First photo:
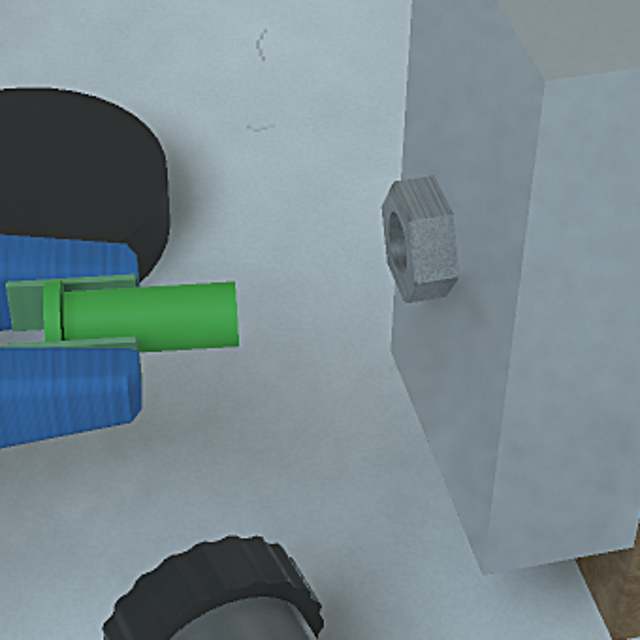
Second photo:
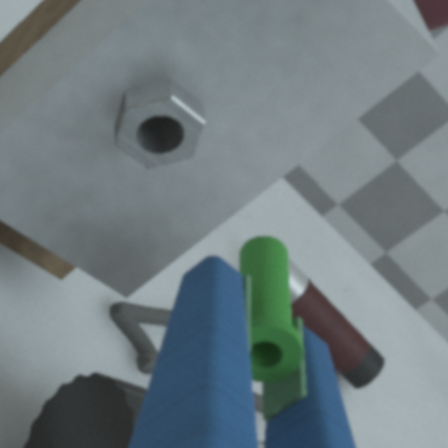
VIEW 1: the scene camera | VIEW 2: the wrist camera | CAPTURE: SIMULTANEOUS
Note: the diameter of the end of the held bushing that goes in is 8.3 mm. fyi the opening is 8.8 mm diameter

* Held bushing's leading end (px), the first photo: [236, 314]
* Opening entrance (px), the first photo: [397, 243]
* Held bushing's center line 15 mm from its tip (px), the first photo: [118, 321]
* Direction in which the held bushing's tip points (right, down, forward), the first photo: [1.00, -0.06, 0.02]
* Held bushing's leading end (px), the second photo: [263, 255]
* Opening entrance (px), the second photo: [160, 134]
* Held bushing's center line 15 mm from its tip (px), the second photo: [264, 314]
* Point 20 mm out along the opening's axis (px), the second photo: [165, 206]
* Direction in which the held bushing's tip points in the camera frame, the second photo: [-0.01, -0.52, 0.86]
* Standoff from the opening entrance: 26 mm
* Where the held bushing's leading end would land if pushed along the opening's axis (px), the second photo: [245, 159]
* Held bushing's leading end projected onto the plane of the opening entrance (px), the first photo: [434, 282]
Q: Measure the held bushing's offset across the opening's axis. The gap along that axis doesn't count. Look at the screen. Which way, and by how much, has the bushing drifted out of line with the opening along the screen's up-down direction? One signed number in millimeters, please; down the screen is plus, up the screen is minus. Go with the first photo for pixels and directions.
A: +6 mm
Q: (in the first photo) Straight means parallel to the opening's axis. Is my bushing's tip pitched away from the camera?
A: No.
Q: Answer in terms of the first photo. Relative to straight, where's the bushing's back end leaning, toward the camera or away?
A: It's leaning away from the camera.
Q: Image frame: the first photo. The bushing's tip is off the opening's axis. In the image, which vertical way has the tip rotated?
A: Down
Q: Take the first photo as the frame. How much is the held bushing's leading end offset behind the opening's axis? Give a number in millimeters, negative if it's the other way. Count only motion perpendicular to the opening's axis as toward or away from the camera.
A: -16
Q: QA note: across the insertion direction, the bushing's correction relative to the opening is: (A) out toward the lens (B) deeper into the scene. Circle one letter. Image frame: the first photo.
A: B
